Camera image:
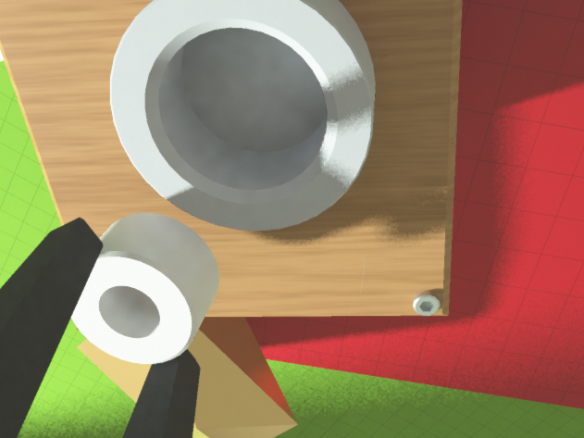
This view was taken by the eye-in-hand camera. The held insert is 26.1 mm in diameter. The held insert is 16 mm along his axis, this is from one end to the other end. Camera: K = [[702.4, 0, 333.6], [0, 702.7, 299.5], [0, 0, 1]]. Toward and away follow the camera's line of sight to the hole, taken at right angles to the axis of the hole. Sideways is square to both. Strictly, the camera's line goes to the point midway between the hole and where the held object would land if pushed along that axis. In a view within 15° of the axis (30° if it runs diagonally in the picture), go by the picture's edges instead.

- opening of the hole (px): (241, 119)
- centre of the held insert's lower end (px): (158, 268)
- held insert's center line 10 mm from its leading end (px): (141, 294)
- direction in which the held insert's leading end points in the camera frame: [0.14, -0.55, 0.83]
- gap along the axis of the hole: 1.5 mm
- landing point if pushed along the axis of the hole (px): (160, 265)
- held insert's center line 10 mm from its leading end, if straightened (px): (145, 297)
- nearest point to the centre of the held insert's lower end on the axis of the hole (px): (239, 122)
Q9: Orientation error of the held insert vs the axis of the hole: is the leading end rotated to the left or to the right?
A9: right
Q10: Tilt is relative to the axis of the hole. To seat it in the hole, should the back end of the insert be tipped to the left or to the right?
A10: right
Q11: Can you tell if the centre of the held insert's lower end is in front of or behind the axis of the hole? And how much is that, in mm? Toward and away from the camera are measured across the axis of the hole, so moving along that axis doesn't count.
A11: 38.6 mm behind
